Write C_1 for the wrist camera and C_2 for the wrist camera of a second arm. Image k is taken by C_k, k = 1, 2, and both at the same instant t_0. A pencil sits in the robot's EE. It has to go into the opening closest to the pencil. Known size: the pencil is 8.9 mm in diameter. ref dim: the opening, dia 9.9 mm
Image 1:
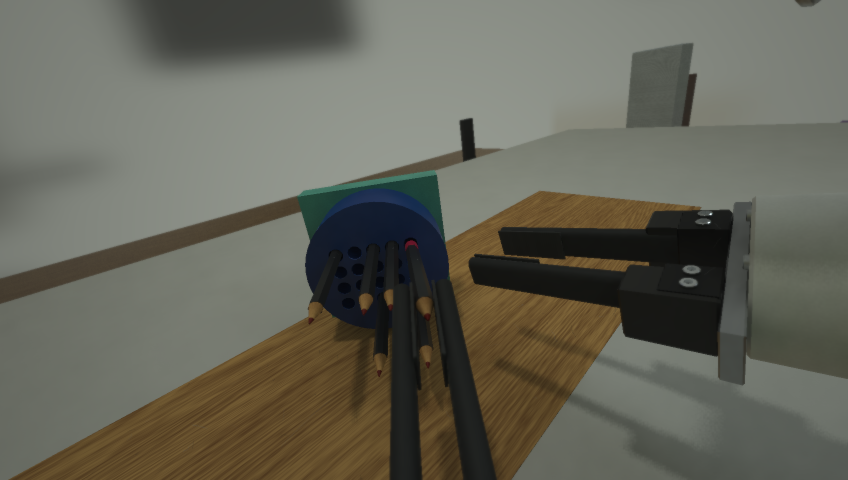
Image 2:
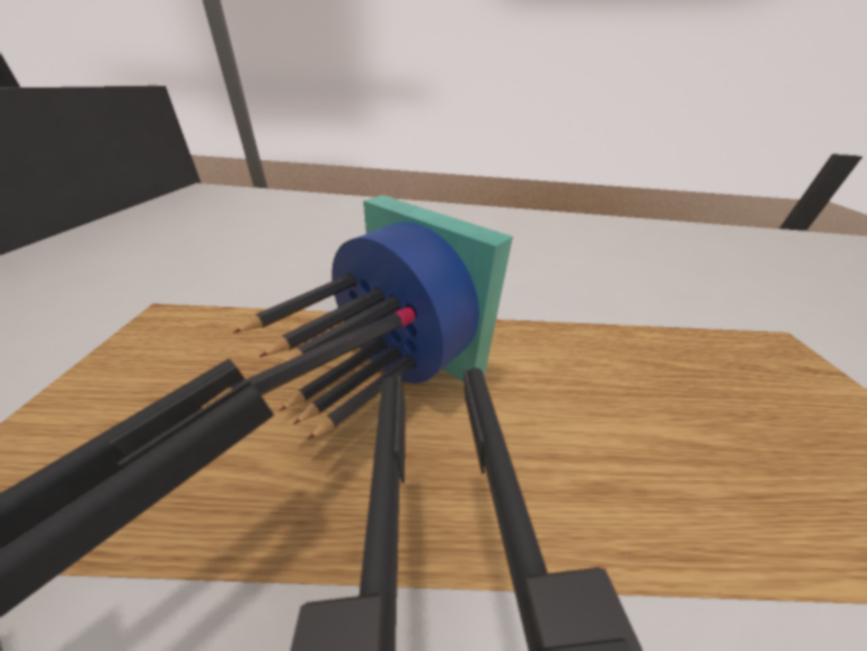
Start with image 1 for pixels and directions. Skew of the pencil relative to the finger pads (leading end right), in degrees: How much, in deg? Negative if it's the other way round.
-3
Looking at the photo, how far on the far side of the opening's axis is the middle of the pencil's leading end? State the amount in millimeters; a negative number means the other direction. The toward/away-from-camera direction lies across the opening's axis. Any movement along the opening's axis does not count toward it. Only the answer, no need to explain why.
1.5
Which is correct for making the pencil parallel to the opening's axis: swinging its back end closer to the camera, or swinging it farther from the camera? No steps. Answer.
farther
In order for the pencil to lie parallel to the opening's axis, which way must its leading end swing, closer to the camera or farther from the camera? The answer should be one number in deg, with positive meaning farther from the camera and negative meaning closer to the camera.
-9
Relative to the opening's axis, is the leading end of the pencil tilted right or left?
left
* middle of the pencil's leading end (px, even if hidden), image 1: (411, 246)
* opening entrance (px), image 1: (410, 244)
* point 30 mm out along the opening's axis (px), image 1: (412, 262)
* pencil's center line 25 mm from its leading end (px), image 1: (413, 255)
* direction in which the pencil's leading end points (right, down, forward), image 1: [-0.09, -0.21, 0.97]
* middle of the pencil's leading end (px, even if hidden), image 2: (410, 314)
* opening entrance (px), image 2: (410, 311)
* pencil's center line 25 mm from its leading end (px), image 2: (380, 328)
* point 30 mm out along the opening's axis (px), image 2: (372, 335)
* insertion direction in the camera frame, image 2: [0.64, -0.44, 0.63]
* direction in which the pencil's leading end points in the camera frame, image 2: [0.60, -0.33, 0.73]
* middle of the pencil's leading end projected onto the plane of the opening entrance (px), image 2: (410, 313)
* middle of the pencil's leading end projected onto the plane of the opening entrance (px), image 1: (411, 245)
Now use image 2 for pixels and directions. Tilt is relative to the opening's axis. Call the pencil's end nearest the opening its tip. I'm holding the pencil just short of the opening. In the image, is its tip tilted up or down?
Down
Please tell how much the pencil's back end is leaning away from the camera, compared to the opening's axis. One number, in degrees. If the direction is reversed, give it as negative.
-8
